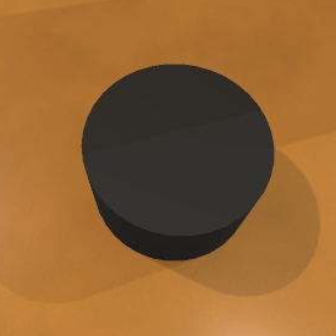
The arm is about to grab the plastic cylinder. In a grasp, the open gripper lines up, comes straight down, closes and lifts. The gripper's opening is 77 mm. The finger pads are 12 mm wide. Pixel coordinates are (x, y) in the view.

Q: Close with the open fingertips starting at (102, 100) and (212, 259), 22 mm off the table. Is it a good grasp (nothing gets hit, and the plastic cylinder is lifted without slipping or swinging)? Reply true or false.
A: true
